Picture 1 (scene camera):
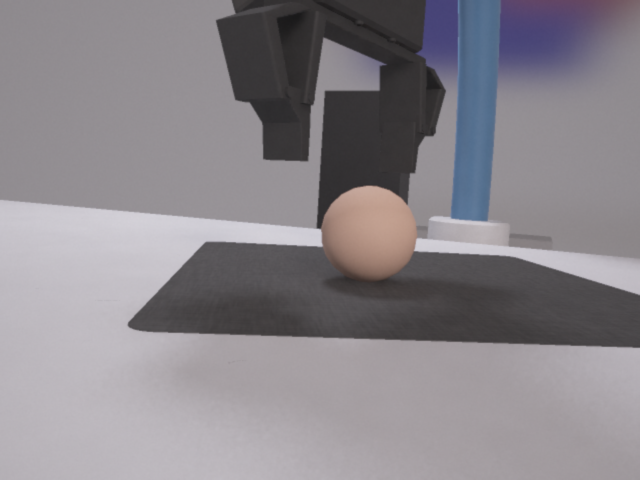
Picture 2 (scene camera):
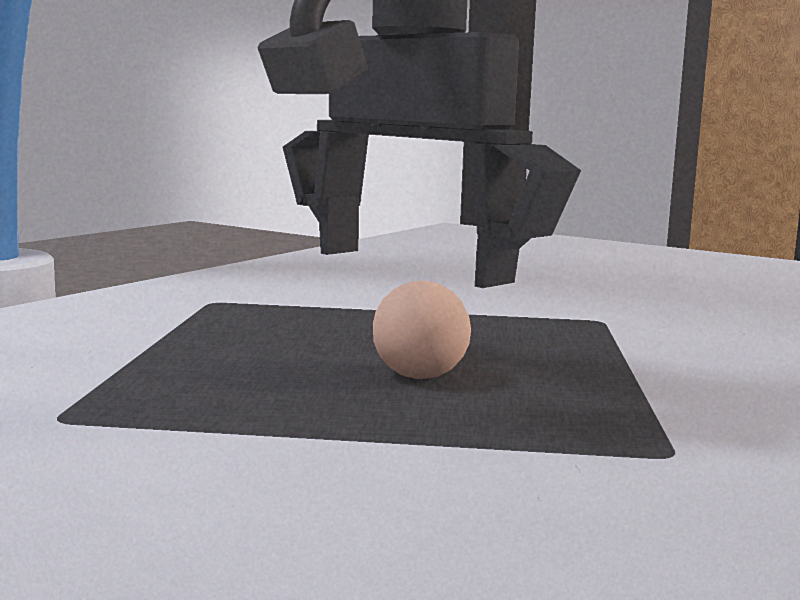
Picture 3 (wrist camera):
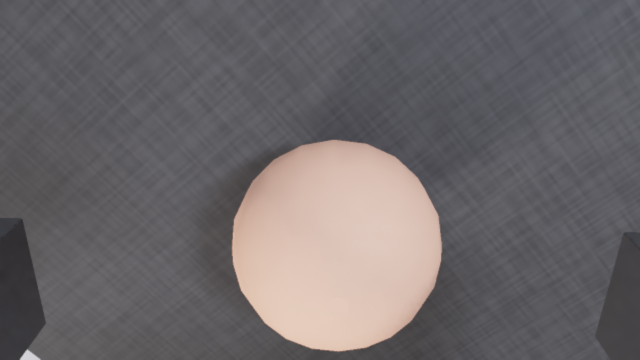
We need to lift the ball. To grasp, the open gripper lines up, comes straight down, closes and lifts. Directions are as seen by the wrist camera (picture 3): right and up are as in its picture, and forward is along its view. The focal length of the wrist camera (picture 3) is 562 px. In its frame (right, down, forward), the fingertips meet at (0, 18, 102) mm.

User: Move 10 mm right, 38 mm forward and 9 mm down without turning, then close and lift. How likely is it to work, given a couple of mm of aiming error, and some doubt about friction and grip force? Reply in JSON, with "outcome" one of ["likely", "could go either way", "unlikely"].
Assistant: {"outcome": "likely"}

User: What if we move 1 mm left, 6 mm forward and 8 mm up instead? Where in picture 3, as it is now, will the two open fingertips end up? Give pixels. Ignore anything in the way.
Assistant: (45, 228) and (586, 241)
